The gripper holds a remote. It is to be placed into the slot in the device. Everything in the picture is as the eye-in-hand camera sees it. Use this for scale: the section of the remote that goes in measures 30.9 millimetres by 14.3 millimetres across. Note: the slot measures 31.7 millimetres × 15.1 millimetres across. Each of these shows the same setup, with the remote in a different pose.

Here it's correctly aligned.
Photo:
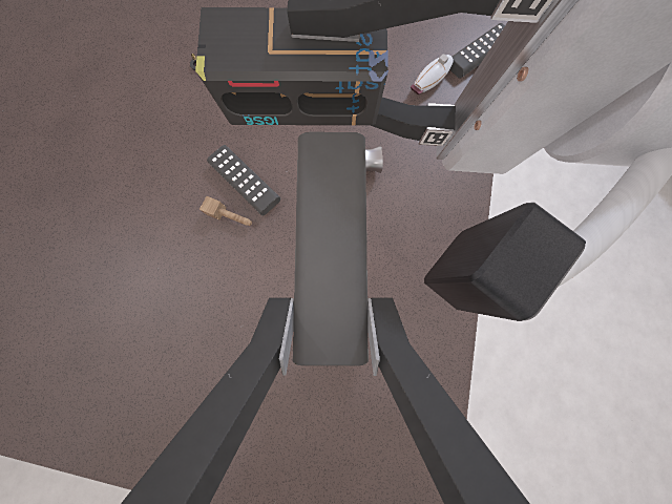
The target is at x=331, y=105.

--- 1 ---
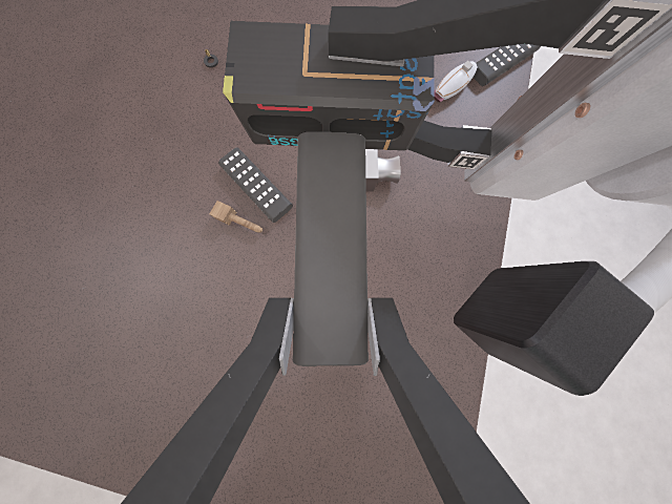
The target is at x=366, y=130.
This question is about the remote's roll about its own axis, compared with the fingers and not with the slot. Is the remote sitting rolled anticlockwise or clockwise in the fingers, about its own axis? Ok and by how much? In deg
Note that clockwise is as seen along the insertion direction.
Clockwise, 3 degrees
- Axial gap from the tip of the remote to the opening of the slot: 0.8 mm
